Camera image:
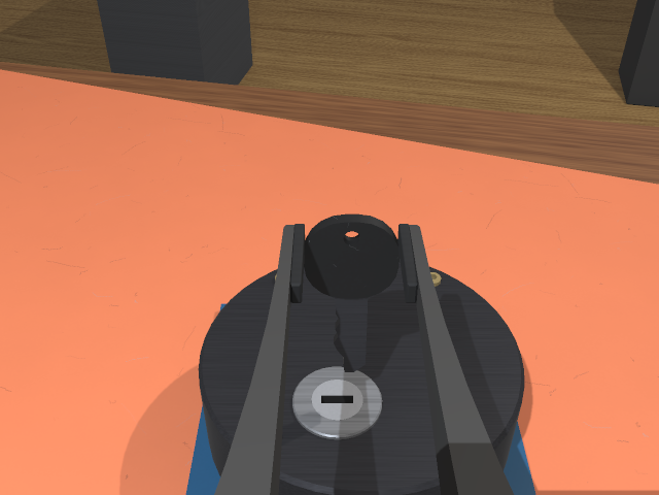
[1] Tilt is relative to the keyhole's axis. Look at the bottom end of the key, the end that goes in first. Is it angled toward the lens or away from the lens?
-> toward

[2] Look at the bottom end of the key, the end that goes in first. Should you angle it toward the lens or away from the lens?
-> away

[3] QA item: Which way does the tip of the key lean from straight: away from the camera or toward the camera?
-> The tip leans 2° toward the camera.

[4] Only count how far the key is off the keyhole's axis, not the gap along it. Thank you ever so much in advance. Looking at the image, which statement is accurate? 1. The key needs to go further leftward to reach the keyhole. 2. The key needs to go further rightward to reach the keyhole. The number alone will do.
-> 1

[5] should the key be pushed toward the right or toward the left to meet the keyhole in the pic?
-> toward the left
